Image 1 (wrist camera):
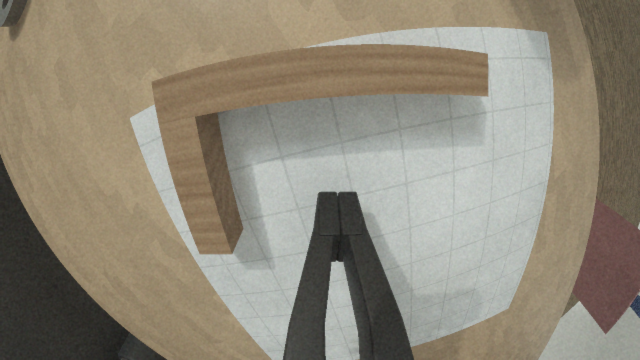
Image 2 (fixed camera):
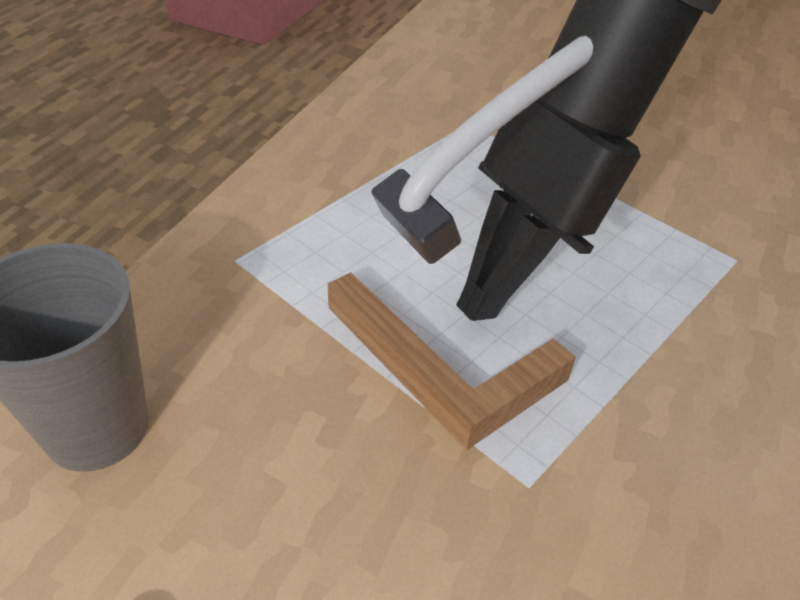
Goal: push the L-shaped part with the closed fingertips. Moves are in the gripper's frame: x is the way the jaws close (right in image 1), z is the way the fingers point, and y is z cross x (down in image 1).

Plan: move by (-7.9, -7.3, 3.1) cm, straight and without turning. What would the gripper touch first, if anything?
The L-shaped part
